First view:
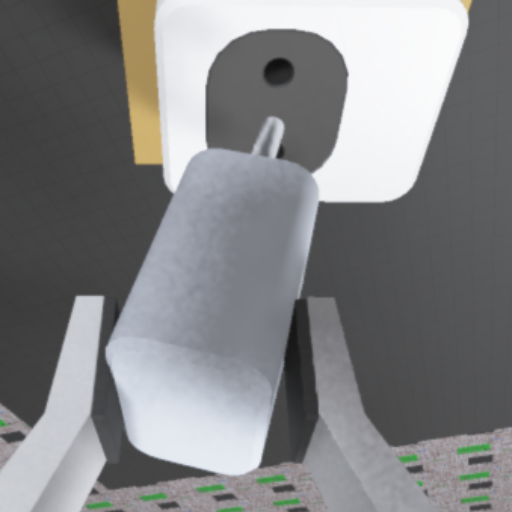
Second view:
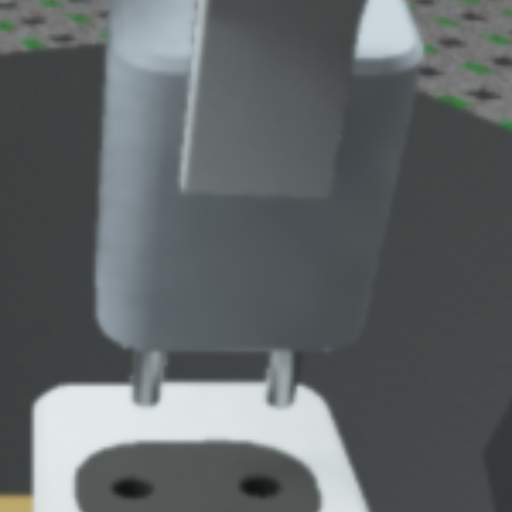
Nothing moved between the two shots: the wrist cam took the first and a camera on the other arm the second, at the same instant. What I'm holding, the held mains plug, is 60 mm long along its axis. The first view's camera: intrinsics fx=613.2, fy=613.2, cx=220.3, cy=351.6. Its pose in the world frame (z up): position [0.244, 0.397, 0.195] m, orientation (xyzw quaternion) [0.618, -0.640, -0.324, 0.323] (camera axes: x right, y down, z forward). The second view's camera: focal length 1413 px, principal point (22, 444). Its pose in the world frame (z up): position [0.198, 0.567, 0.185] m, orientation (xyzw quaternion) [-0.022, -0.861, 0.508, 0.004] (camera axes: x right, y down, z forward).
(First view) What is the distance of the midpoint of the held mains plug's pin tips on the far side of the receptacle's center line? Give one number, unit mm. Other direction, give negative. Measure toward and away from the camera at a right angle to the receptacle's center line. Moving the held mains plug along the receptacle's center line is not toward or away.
1.1

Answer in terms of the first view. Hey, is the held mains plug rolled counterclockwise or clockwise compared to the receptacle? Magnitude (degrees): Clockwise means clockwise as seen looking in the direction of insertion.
0°

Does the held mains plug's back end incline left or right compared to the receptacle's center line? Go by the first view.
Left

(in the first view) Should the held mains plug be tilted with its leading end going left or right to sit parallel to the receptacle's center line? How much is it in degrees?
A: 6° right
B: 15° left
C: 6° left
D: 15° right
B

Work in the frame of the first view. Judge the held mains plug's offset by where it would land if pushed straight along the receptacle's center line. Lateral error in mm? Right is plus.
-2.0 mm
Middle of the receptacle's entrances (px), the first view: (274, 115)
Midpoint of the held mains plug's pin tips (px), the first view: (269, 166)
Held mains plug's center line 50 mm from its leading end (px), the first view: (203, 368)
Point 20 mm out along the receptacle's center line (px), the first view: (280, 175)
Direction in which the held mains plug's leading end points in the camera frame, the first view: [0.25, -0.80, 0.55]
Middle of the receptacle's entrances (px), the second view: (196, 487)
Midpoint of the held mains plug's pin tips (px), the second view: (212, 401)
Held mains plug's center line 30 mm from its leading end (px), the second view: (235, 227)
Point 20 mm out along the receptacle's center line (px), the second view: (202, 366)
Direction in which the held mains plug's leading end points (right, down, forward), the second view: [0.00, 0.72, 0.69]
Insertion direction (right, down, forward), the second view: [0.02, 0.88, 0.48]
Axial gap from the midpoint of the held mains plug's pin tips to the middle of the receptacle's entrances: 15.3 mm
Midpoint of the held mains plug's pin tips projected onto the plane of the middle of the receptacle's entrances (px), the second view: (207, 493)
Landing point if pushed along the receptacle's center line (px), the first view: (265, 121)

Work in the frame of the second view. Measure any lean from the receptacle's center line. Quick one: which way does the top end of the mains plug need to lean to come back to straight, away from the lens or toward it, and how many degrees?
Away from the lens, 15°
